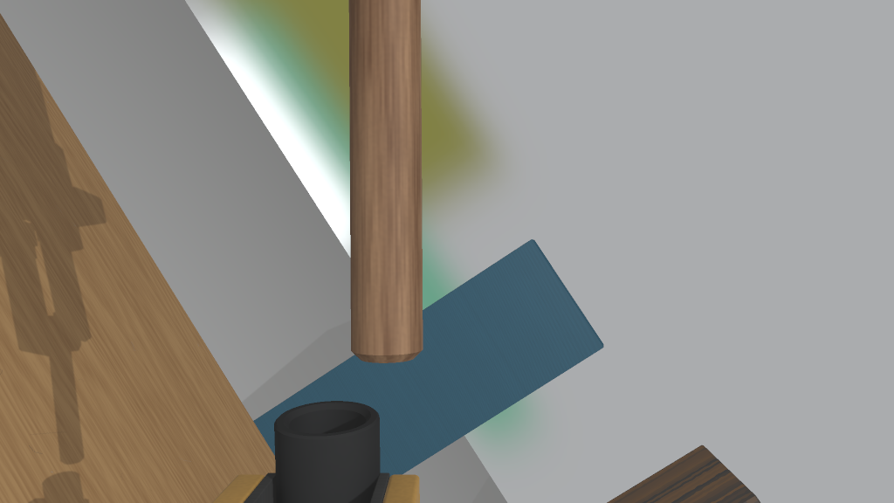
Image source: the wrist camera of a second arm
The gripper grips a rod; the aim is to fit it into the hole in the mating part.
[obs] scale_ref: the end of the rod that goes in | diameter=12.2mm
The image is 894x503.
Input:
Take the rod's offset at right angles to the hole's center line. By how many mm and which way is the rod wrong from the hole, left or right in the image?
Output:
10.3 mm right
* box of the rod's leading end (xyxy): [360, 353, 414, 363]
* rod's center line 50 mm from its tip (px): [385, 64]

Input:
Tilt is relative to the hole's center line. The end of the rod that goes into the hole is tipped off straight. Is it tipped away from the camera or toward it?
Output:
toward

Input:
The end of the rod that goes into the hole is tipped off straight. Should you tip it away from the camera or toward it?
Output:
away

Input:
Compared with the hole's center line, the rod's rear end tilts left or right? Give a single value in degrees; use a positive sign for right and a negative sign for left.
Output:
1

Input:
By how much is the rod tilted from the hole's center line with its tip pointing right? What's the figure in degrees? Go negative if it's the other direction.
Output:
-1
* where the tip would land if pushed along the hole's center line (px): [388, 421]
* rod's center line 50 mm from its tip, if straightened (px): [383, 56]

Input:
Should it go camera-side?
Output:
No.

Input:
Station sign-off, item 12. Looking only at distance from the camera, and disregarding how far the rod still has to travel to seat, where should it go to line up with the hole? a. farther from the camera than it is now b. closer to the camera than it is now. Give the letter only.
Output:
a
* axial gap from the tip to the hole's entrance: 11.0 mm
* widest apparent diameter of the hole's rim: 77 px
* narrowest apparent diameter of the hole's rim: 26 px
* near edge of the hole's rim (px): [325, 431]
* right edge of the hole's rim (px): [365, 415]
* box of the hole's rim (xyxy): [288, 404, 365, 431]
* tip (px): [387, 358]
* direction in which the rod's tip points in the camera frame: [0.01, 1.00, 0.00]
